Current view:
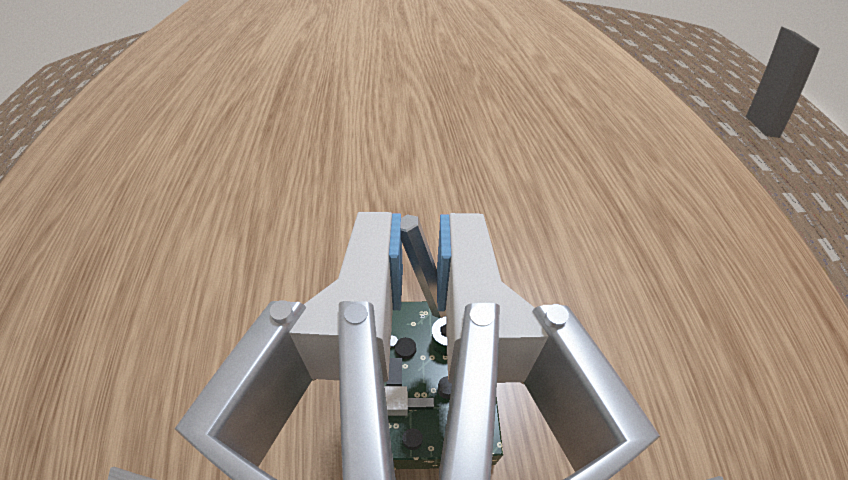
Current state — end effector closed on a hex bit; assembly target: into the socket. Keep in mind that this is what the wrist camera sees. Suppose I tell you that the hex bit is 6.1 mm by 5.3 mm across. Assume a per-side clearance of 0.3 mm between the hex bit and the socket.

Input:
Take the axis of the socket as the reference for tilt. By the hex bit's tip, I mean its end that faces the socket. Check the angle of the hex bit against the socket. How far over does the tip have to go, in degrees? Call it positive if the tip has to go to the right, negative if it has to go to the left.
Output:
-15.6°

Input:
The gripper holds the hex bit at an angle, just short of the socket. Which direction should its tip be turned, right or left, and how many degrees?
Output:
Left, 15.6 degrees

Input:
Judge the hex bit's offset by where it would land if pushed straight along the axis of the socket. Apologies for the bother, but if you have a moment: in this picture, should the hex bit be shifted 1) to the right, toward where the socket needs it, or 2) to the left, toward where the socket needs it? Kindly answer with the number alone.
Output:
1

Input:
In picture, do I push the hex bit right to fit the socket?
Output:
Yes

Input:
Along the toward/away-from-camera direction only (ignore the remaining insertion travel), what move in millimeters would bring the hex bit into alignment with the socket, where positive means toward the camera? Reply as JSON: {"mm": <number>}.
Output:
{"mm": -5.2}

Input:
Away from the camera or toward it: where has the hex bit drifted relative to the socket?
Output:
Toward it

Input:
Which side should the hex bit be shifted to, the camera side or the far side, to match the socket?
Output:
The far side, 5.2 mm.
